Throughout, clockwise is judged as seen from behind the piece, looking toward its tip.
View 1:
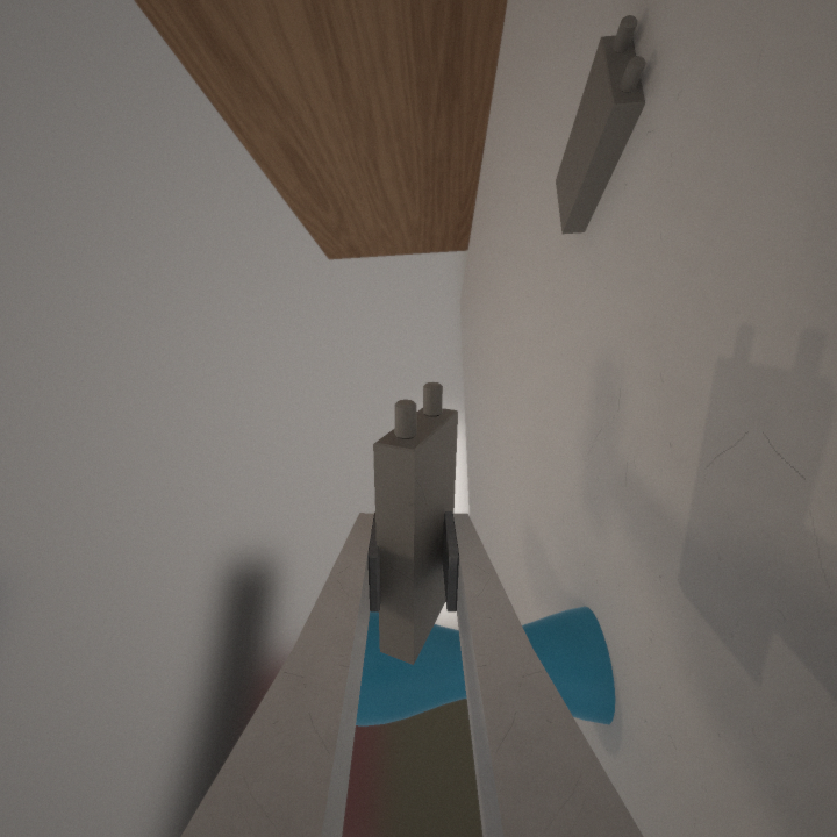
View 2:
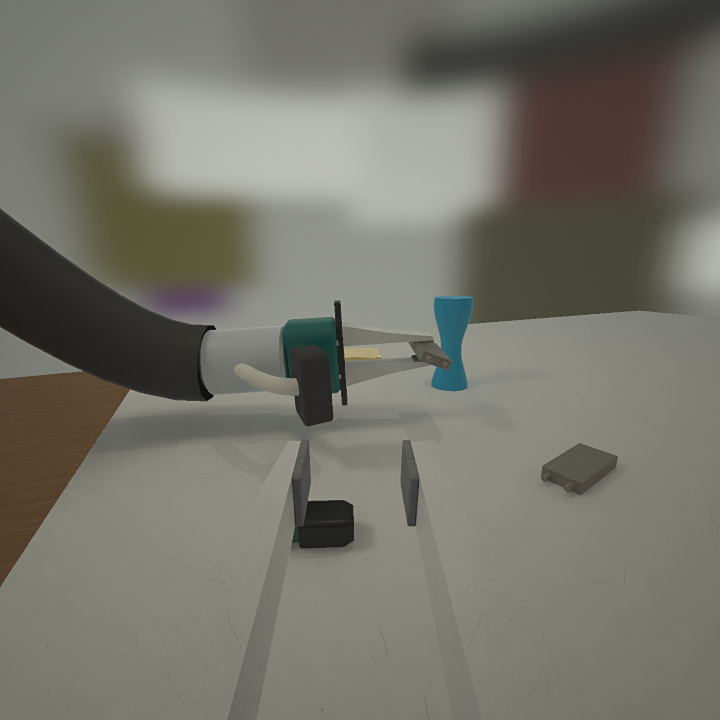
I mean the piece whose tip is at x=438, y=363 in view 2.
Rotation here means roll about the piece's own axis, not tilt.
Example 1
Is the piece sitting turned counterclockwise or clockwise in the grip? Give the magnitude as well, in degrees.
Counterclockwise, 24 degrees
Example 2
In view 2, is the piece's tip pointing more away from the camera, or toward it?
Toward
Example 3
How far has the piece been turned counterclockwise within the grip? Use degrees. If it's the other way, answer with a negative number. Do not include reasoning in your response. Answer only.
24
